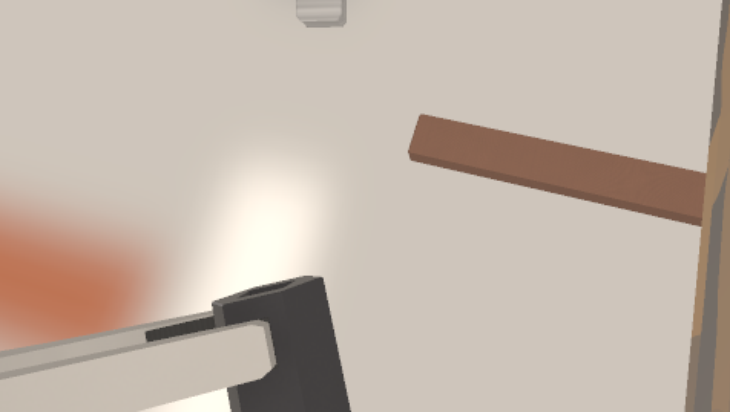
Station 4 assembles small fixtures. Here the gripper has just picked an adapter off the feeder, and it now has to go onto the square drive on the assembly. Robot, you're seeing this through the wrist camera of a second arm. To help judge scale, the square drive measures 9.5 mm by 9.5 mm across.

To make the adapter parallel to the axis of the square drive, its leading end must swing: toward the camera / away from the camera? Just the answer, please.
Toward
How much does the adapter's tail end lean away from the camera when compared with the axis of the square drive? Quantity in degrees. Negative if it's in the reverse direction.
-3
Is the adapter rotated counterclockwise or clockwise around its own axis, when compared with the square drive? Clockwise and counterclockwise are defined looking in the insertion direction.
Counterclockwise
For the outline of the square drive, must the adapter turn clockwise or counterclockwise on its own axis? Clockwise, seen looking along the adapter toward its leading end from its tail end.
Clockwise
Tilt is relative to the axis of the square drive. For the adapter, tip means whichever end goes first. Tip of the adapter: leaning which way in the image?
Left
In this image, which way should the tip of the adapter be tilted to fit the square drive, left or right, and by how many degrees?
Right, 12 degrees
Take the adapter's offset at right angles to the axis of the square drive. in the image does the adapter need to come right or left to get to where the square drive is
right
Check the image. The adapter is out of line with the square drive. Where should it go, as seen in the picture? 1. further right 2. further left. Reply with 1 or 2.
1
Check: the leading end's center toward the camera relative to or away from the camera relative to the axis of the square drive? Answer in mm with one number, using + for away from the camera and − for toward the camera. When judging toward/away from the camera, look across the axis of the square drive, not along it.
2.4
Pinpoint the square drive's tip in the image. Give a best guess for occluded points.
(322, 24)
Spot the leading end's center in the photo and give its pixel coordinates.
(266, 289)
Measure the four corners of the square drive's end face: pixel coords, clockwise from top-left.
(299, 21), (338, 20), (343, 27), (306, 27)
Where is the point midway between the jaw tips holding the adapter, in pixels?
(285, 330)
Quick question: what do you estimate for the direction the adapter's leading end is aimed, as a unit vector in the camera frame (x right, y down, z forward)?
[-0.23, -0.96, 0.19]
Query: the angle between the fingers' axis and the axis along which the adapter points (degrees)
90 deg
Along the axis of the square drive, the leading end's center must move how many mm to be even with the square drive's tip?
53.6 mm
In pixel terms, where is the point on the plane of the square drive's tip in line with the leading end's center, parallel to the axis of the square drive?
(270, 25)
